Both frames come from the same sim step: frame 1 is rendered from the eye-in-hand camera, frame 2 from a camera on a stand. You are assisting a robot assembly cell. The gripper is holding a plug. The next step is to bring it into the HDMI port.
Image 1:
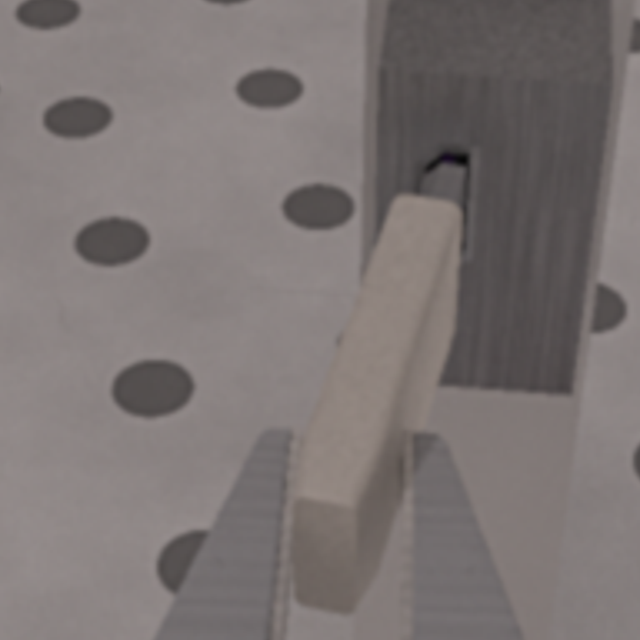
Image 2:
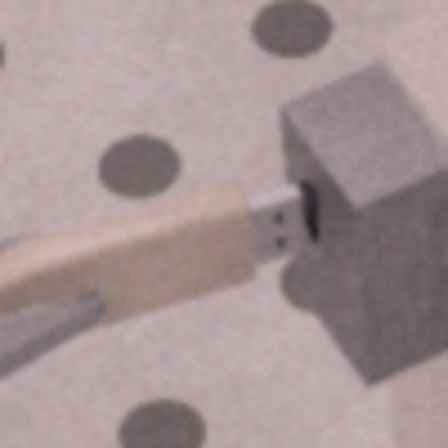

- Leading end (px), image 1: (443, 212)
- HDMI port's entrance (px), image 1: (445, 203)
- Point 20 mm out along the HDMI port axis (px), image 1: (434, 326)
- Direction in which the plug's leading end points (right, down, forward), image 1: [0.23, -0.64, 0.74]
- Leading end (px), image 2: (300, 213)
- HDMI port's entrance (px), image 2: (309, 209)
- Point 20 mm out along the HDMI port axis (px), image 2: (197, 259)
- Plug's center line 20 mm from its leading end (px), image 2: (180, 249)
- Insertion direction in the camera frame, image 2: [0.84, -0.42, 0.34]
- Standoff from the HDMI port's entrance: 1.5 mm
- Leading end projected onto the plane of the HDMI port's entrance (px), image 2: (308, 209)
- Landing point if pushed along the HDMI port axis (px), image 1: (444, 204)

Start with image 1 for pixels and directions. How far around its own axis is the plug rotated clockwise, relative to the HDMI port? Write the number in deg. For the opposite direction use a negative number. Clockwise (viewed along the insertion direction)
0

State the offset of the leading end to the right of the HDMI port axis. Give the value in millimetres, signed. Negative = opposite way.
-0.1

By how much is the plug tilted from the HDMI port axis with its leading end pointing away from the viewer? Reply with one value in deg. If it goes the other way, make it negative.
0

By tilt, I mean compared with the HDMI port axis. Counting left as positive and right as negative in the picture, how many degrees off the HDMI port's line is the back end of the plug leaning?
9°

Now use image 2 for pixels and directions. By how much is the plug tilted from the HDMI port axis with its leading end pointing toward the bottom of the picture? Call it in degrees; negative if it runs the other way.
7

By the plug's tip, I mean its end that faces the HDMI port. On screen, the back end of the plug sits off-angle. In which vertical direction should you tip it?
Down
